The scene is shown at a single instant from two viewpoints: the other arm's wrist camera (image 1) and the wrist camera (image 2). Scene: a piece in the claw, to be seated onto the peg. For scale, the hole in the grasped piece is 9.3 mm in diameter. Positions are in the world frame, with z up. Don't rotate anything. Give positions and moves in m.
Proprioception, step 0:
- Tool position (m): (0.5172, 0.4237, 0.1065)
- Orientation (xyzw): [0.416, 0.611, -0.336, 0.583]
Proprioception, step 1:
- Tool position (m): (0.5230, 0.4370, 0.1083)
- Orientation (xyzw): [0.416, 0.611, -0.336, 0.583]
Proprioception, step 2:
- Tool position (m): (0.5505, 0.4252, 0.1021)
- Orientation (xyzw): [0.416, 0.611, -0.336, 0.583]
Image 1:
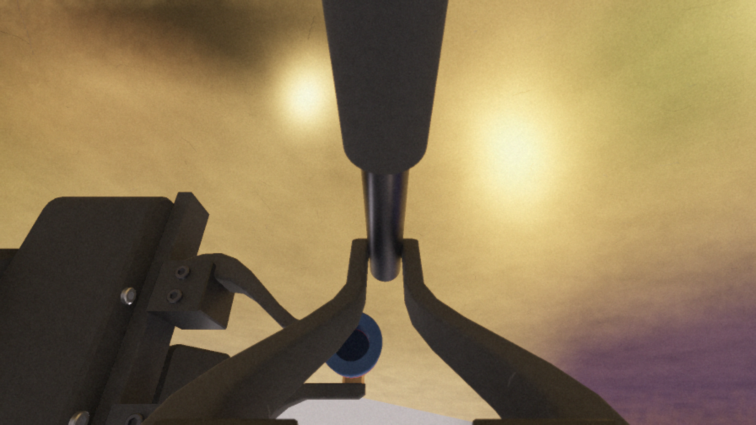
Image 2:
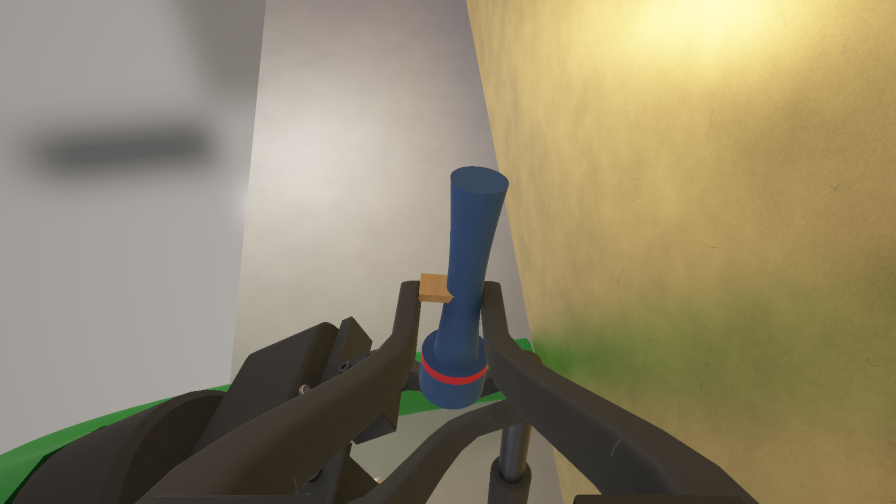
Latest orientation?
[0.416, 0.611, -0.336, 0.583]
